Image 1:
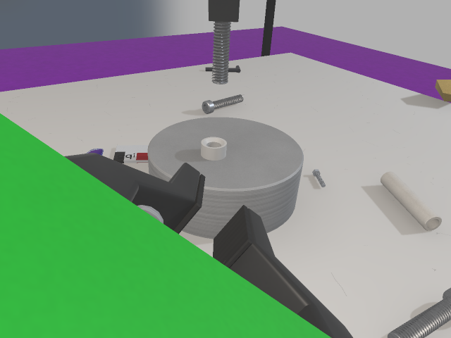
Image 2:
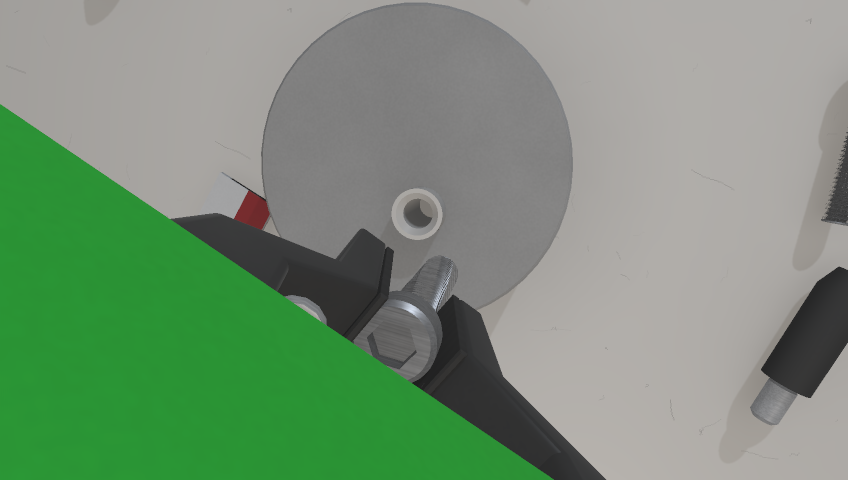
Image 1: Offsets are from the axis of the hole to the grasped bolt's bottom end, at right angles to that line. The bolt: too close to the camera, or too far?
Too close
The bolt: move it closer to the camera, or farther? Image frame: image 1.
Farther
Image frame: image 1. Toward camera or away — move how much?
14.7 mm away from the camera.
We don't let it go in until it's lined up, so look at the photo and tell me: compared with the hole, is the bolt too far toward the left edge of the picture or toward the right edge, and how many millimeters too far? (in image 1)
Toward the right edge, 1.7 mm
